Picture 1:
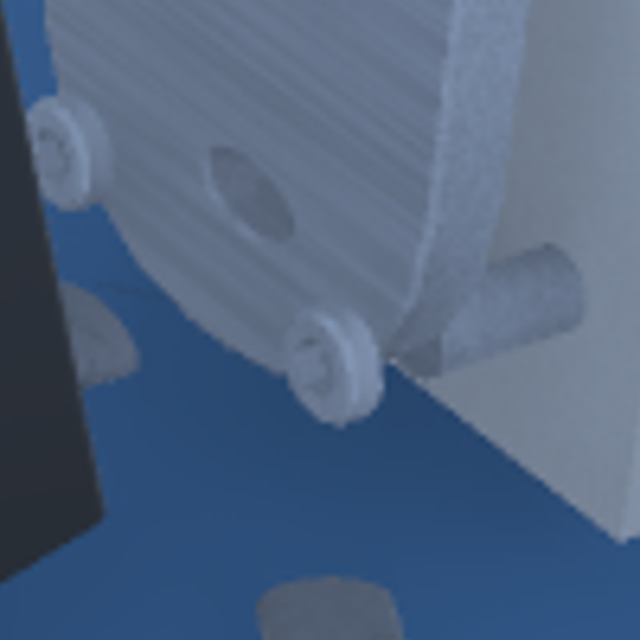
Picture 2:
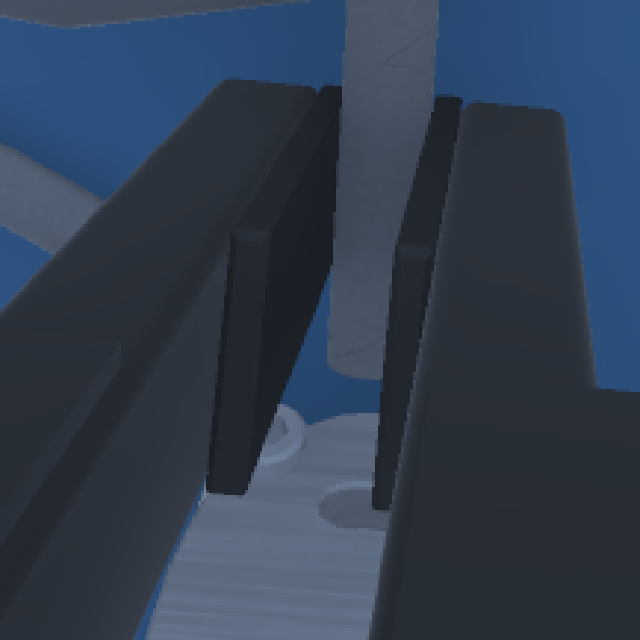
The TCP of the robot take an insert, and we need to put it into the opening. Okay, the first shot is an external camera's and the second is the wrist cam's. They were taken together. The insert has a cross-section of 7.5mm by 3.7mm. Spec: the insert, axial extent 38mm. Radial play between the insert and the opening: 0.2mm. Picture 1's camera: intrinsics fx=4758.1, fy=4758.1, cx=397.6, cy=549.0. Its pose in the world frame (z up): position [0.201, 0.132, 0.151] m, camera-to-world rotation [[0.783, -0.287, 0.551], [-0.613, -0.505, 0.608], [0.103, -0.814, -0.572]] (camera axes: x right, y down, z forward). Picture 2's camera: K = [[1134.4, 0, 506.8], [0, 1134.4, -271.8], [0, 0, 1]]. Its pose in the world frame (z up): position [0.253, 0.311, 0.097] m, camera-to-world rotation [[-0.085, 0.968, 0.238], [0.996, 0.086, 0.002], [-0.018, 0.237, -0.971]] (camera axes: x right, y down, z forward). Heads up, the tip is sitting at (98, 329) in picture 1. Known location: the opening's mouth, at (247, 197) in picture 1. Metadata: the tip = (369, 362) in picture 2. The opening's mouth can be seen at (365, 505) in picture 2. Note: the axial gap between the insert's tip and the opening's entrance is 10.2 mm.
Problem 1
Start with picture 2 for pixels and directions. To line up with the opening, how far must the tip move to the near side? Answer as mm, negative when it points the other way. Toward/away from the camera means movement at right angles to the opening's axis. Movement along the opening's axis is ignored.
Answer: 5
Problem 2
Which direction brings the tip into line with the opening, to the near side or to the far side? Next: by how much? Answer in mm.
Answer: near side, 5 mm
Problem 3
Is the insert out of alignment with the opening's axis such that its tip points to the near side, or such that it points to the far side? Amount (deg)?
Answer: 0 deg
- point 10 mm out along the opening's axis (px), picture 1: (98, 243)
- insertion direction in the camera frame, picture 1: [0.78, -0.29, 0.55]
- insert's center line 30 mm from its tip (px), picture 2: (389, 59)
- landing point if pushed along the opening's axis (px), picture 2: (363, 456)
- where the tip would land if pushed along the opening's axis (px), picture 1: (249, 280)
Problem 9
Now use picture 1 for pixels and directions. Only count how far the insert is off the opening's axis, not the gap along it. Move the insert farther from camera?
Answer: No
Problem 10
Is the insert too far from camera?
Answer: Yes
